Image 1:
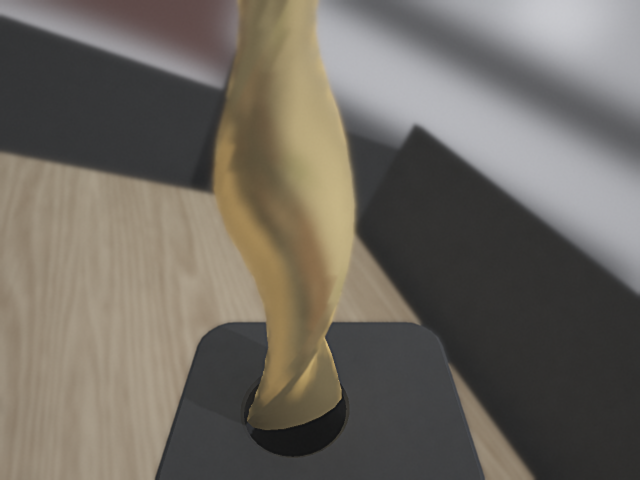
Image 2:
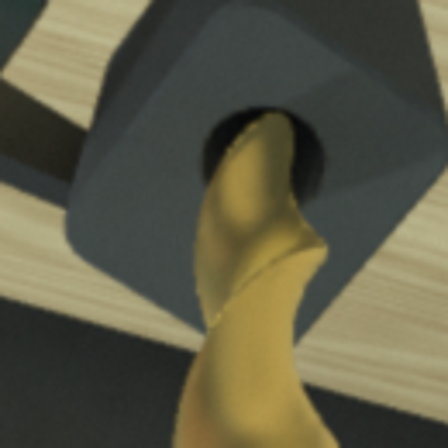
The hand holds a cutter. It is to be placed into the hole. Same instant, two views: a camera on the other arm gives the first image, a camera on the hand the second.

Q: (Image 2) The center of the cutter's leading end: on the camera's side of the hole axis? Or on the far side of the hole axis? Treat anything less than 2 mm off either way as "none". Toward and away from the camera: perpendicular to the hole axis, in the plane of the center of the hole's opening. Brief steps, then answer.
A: Image 2: leading end at [263, 165], hole at [263, 163]
Image 1: leading end at [295, 405], hole at [295, 406]
Let g be the gap along the axis, d the offset away from image 2's camera, and s the offset to the right in image 2
s ≈ 0.0 mm
In image 2 it looks 0.1 mm out along the axis: 0.43 g + 0.9 d = 0.1
In image 1 it looks 0.1 mm across the axis (right is positive): 0.87 d - 0.5 s = 0.1
Solving: g = 0.0 mm, d = 0.1 mm
Answer: none
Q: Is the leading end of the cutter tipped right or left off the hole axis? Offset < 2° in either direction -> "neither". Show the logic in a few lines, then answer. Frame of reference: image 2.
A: Leading end at [263, 165]
30 mm back along its center line: [259, 320]
If it were straight, that would be at [260, 320]
The difference has a component of 0.3 px left
At about 11.91 px/mm, that's 0.3 / 11.91 = 0.0 mm
Its rear end leans asin(0.0 / 30) = 0° that way
Answer: neither
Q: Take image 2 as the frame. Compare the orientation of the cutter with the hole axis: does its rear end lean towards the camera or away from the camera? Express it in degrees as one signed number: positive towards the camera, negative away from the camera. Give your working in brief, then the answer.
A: Leading end at [263, 165]
30 mm back along its center line: [259, 320]
If it were straight, that would be at [260, 320]
The difference has a component of 0.3 px towards the camera
At about 10.25 px/mm, that's 0.3 / 10.25 = 0.0 mm
Its rear end leans asin(0.0 / 30) = 0° that way
Answer: 0
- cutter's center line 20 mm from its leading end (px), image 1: [289, 274]
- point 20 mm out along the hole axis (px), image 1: [289, 276]
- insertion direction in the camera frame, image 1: [0.00, 0.84, 0.54]
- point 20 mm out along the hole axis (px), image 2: [261, 260]
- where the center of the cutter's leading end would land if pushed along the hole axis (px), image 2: [263, 164]
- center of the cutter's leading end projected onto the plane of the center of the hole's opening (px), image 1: [295, 406]
